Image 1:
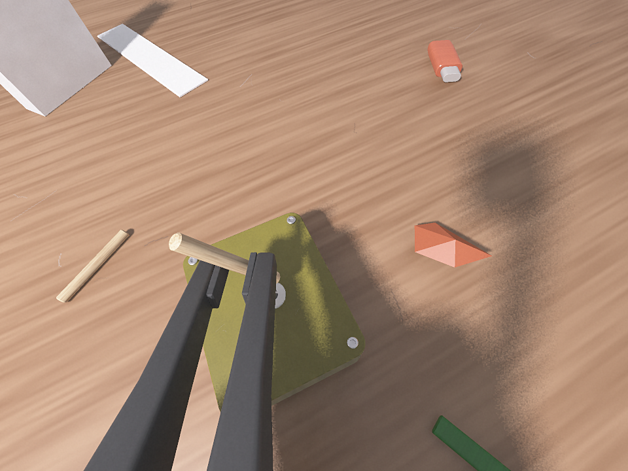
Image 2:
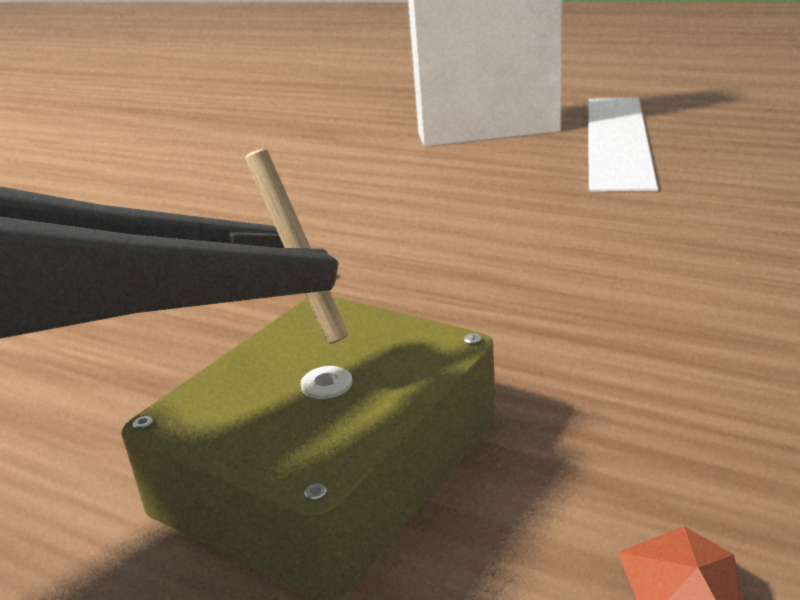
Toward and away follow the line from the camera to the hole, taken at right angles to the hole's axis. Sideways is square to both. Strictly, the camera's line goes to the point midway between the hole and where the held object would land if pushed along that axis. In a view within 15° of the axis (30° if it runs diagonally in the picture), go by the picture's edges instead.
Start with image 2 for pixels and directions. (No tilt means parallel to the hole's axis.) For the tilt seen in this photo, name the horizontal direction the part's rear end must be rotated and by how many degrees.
Right, 15.5°

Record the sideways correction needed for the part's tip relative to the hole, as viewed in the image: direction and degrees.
Left, 15.5°

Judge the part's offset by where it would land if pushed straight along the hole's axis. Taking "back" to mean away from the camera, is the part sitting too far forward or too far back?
too far forward

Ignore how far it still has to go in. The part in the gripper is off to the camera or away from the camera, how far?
To the camera, 2 mm.

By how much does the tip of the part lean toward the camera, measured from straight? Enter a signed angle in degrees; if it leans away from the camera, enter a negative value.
23.7°

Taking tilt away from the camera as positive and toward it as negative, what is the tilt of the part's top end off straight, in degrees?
+23.7°

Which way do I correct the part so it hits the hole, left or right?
left
